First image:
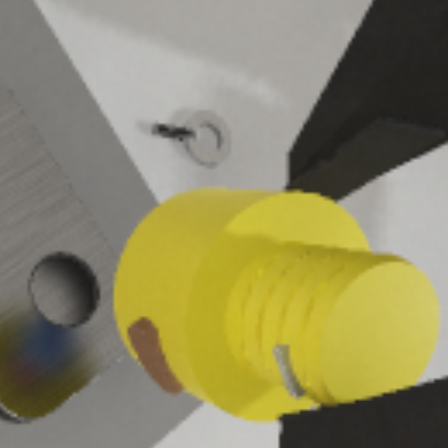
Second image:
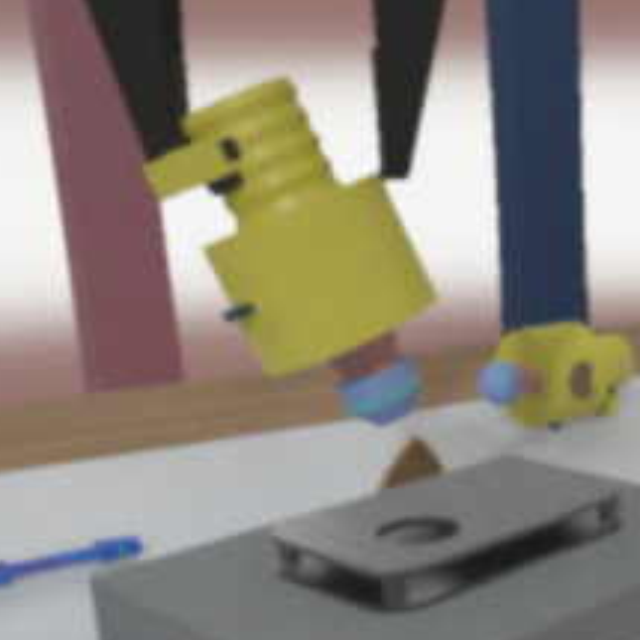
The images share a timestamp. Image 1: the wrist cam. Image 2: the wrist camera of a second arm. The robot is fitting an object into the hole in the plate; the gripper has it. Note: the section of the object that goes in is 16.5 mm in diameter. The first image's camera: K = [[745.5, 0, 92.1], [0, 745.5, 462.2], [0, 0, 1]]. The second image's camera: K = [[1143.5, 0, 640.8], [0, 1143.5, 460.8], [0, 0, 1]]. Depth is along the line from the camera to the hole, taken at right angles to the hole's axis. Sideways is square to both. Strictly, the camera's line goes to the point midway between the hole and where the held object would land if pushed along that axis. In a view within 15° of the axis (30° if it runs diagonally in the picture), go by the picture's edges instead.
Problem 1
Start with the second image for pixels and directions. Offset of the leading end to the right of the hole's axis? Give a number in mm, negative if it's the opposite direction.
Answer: -3.1

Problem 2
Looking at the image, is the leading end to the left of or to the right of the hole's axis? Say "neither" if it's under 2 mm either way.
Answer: Left

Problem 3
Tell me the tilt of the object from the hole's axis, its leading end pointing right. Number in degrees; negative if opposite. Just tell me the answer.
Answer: +21.3

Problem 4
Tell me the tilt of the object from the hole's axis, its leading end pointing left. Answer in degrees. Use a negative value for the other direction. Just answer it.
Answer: -21.3

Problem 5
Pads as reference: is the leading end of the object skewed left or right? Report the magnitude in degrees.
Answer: Right, 21.4°

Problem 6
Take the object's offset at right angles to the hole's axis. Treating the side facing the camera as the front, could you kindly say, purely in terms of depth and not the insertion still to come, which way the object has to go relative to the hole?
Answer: Toward the back

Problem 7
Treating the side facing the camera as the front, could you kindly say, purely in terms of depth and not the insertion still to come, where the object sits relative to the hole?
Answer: In front of it
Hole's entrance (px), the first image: (65, 290)
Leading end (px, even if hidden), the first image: (155, 277)
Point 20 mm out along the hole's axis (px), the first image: (98, 269)
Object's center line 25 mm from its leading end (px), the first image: (213, 293)
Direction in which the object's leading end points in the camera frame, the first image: [-0.39, -0.34, 0.86]
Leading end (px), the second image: (395, 417)
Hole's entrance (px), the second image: (418, 530)
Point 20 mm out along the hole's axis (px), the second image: (412, 446)
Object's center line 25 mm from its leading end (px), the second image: (342, 311)
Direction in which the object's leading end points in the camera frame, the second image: [0.37, 0.87, 0.32]
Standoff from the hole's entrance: 29.3 mm
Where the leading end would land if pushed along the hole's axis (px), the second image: (405, 545)
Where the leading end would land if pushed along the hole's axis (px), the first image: (100, 306)

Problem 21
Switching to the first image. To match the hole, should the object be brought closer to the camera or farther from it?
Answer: Closer

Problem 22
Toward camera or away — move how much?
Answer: 6.8 mm toward the camera.
